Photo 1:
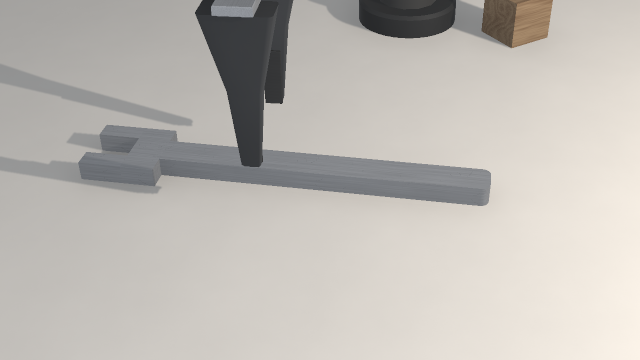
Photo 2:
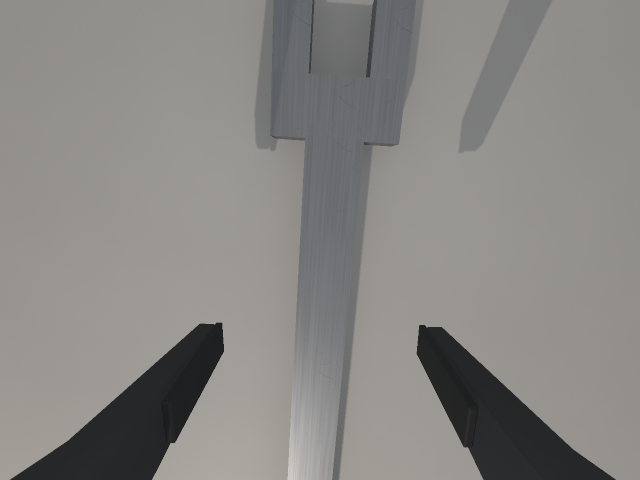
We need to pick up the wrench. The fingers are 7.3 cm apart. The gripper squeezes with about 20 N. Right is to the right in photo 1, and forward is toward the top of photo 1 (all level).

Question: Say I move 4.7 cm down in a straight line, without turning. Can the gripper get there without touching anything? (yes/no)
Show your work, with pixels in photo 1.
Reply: Path of the gripper's tip: (264, 130) to (267, 188)
Height above the table: 3.7 cm to -1.0 cm
After 3.7 cm, a finger hits the table at (268, 147).
Answer: no
